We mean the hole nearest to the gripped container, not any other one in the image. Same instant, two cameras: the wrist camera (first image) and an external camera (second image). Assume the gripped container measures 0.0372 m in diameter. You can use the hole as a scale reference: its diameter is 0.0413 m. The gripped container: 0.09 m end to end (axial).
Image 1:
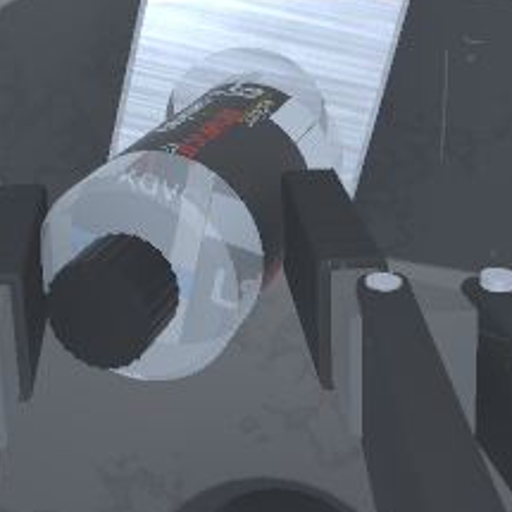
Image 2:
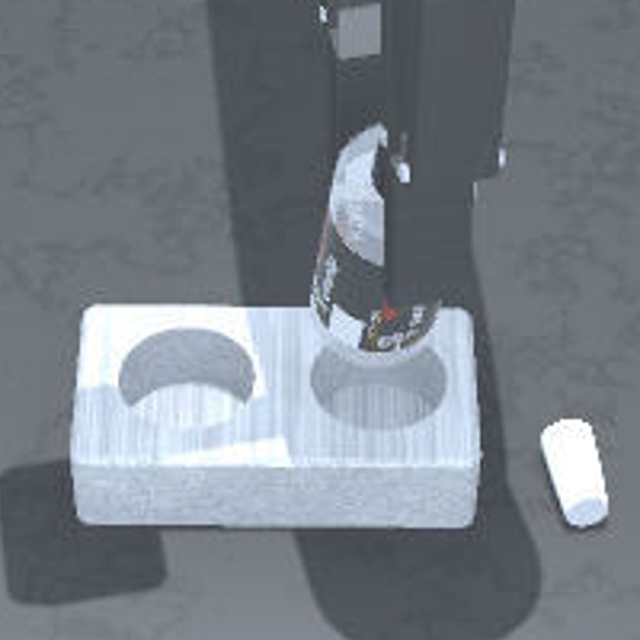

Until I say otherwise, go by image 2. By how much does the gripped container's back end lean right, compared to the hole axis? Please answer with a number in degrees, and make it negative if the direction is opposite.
+5
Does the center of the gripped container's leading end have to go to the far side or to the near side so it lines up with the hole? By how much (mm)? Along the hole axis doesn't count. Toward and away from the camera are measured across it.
Near side, 4.2 mm
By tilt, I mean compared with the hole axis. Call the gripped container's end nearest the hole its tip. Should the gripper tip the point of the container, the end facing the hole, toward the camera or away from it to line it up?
Toward the camera
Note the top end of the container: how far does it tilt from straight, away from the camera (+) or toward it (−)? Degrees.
-16°
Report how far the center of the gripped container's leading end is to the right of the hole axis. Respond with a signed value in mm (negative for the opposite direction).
-3.0
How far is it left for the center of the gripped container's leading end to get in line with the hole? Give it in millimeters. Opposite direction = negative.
-3.0
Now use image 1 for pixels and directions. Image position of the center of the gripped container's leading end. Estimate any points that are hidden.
[264, 148]
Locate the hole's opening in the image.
[245, 126]
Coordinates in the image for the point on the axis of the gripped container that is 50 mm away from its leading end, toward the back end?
[187, 225]
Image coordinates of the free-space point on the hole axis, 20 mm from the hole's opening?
[243, 149]
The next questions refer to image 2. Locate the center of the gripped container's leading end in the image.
[372, 312]
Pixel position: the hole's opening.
[378, 378]
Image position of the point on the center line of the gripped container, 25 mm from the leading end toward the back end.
[382, 272]
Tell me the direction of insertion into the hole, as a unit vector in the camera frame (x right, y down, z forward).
[0.00, 0.66, 0.75]
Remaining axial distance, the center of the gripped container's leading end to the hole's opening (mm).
24.2 mm
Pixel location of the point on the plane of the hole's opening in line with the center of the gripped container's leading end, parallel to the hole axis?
[369, 368]
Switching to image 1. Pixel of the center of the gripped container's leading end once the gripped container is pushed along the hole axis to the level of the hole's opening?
[264, 119]
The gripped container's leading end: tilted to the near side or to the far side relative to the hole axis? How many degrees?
Near side, 1°
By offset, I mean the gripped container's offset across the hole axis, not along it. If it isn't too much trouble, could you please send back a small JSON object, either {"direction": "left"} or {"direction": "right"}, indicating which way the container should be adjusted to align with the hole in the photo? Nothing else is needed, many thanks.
{"direction": "left"}
